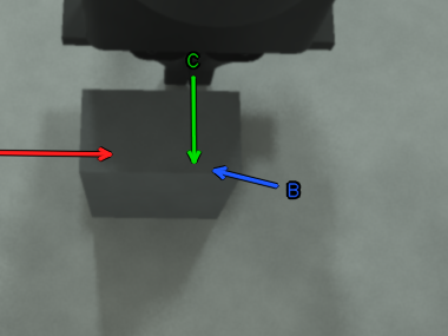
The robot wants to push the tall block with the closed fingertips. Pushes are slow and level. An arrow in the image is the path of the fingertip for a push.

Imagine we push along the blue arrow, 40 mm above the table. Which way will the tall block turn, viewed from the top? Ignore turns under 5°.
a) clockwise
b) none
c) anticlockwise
b
